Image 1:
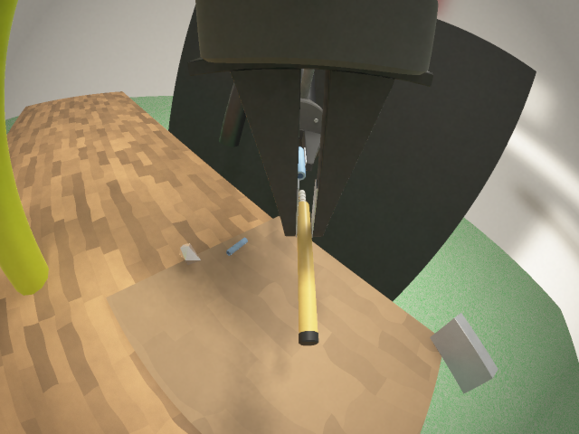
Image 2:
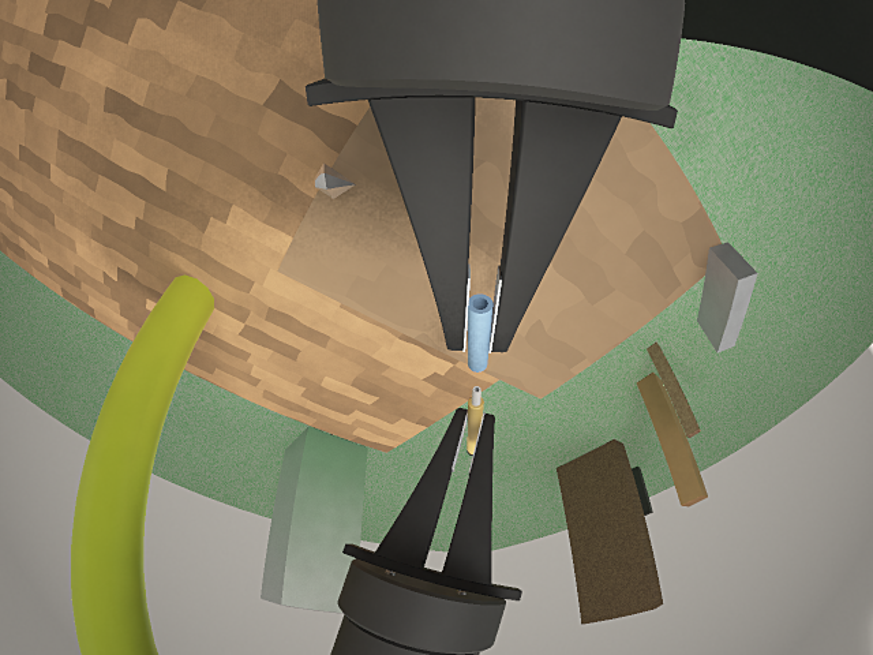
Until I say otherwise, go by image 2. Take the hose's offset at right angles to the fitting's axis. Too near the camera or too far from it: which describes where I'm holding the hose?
Too far from it.
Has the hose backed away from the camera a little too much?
Yes
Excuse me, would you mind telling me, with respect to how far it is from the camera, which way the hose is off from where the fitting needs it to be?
Too far from the camera
